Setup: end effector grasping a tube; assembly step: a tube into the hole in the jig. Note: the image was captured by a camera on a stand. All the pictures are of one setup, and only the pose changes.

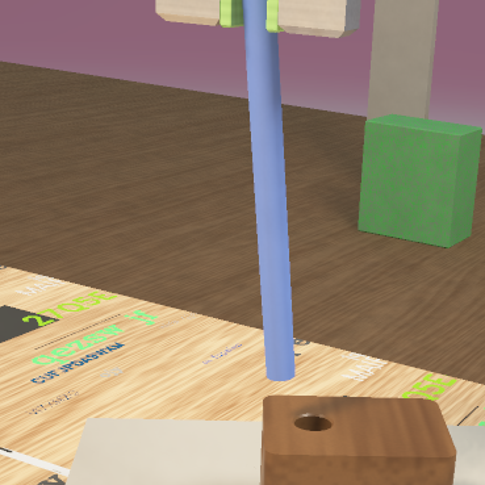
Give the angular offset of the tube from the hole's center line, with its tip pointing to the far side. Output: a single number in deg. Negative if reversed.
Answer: 3
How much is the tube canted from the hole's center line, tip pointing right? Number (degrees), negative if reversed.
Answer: 5
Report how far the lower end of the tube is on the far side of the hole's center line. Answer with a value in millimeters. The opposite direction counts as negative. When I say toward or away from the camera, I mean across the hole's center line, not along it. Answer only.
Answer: -1
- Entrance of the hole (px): (313, 422)
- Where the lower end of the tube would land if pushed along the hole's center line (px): (278, 422)
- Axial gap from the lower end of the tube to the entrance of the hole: 12 mm

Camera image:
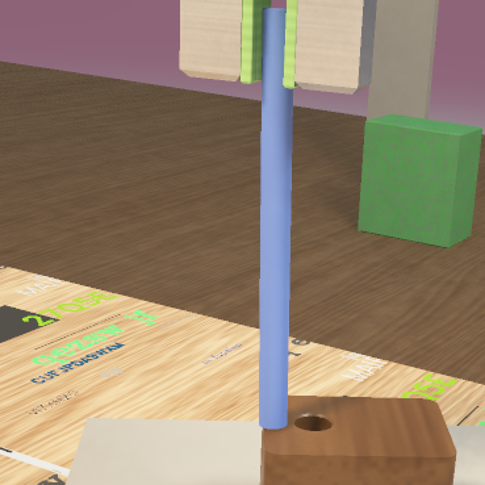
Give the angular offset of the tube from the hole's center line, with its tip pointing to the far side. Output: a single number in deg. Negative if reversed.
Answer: -4
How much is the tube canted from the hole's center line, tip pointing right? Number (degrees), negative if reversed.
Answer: 2
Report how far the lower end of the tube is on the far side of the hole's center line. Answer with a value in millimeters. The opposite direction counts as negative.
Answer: -3
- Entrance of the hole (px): (313, 422)
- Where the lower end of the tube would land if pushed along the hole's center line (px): (272, 425)
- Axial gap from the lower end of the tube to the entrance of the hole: 0 mm

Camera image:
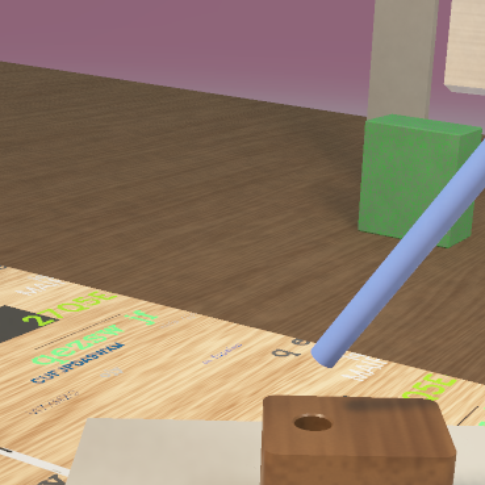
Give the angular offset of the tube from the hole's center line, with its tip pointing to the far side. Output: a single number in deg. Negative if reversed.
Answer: 10
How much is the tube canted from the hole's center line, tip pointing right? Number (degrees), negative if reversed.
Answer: -32
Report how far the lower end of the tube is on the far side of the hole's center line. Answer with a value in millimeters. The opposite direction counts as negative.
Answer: 4
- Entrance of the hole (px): (313, 422)
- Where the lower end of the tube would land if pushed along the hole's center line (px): (318, 415)
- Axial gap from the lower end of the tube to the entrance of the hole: 15 mm

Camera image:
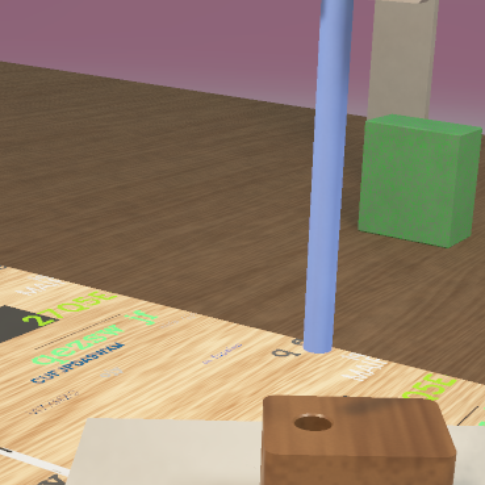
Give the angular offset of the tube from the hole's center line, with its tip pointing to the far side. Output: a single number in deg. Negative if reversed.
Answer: 0
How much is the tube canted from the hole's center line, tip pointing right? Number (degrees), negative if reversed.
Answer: 0
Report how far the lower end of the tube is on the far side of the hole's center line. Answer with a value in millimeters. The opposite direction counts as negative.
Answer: 0
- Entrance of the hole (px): (313, 422)
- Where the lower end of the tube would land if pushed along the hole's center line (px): (313, 422)
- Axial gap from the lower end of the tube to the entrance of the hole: 19 mm

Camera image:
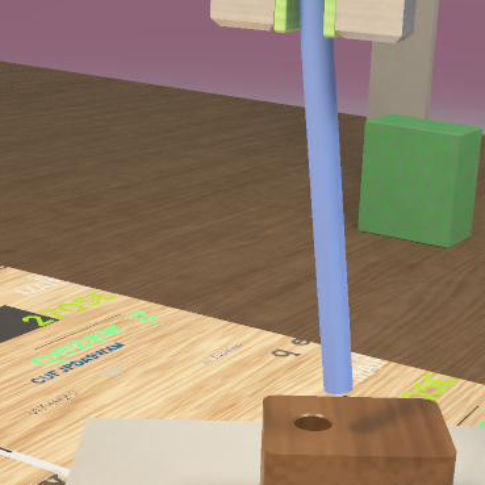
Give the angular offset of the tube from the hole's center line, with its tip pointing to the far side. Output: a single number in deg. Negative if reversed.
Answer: -2
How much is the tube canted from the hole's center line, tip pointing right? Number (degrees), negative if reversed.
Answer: 7
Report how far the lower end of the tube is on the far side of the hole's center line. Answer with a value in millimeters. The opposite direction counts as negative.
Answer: -7
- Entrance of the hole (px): (313, 422)
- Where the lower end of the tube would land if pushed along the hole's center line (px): (335, 436)
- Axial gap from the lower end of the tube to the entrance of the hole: 12 mm

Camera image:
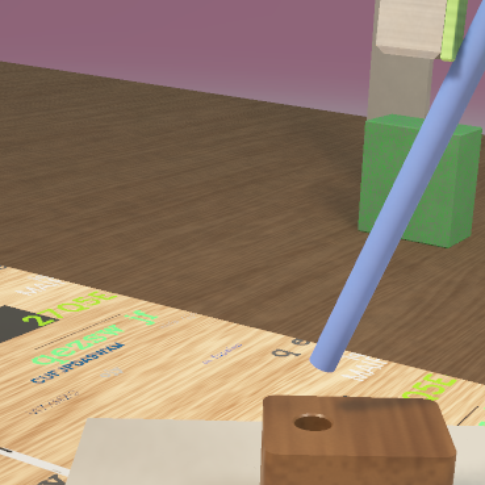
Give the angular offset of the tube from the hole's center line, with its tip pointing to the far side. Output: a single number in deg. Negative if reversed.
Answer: 7
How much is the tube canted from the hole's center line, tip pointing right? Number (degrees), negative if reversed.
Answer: -20
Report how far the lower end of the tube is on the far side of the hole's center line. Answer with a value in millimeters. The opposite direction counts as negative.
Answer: 4
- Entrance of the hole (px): (313, 422)
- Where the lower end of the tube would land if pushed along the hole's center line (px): (319, 414)
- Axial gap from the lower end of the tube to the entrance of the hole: 13 mm

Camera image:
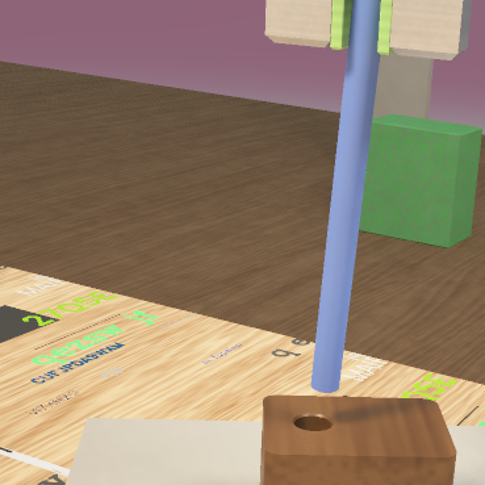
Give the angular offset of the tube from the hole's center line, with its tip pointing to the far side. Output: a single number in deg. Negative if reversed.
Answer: 5
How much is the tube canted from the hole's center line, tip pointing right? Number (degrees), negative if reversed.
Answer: -3
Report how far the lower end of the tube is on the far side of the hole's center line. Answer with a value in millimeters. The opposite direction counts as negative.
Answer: -1
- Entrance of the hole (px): (313, 422)
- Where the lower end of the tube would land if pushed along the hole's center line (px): (322, 424)
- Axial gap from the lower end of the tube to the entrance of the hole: 10 mm

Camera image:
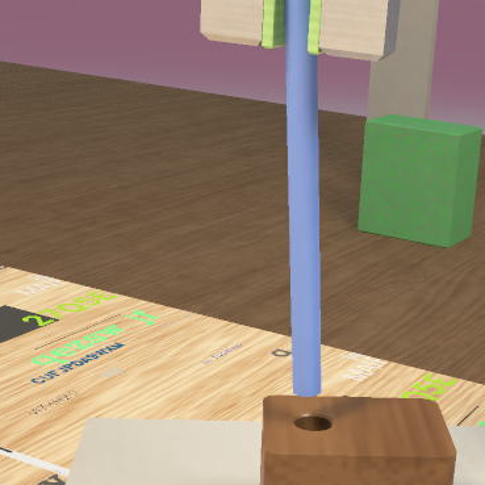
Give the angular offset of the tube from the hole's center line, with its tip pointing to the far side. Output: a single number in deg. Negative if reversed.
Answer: -1
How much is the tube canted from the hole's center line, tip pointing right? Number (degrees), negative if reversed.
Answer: 4
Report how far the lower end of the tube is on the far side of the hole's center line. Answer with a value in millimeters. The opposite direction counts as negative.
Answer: 0
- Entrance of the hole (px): (313, 422)
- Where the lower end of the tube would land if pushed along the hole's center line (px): (305, 420)
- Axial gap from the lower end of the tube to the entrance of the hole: 8 mm
